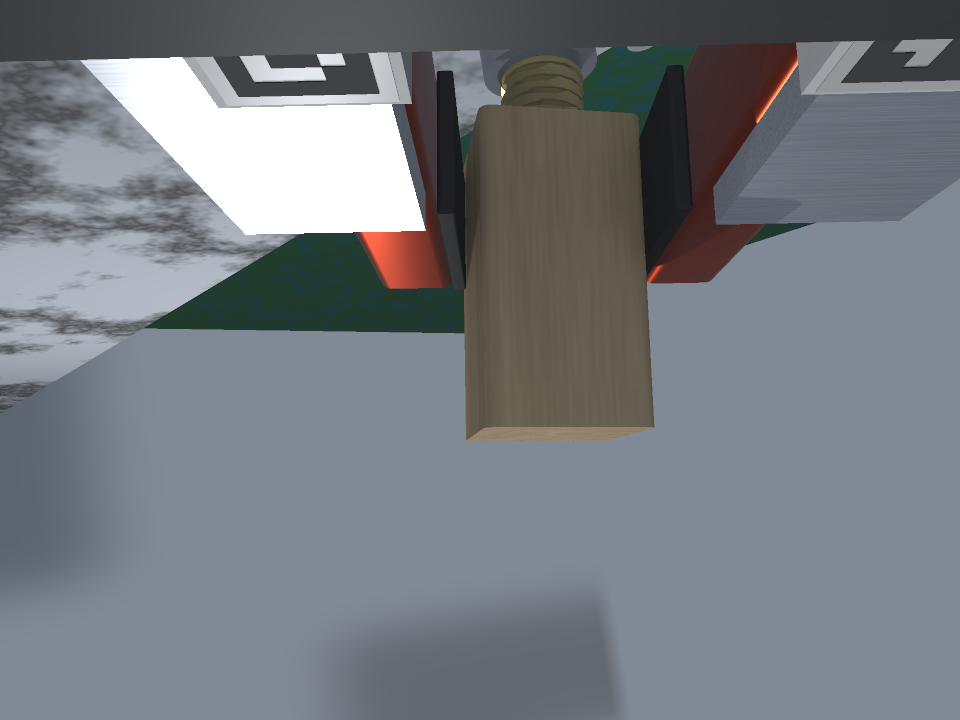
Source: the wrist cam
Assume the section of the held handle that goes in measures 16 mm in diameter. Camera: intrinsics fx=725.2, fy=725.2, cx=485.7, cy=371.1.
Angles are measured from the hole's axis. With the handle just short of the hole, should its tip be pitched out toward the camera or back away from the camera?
Out toward the camera

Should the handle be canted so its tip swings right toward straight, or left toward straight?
Left

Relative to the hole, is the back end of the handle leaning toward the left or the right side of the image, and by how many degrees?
Toward the left side, 7.0 degrees

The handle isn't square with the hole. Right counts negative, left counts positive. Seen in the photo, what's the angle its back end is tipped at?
7.0°
